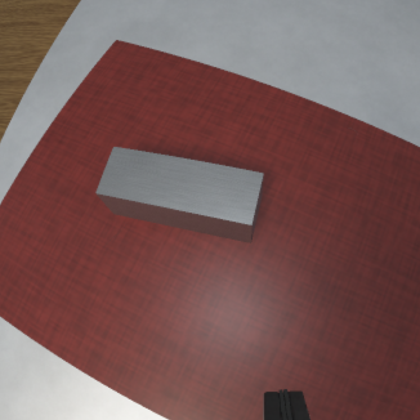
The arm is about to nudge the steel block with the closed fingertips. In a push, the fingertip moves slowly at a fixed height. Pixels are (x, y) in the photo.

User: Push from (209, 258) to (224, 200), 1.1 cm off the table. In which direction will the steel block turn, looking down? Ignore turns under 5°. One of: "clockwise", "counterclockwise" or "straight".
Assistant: counterclockwise
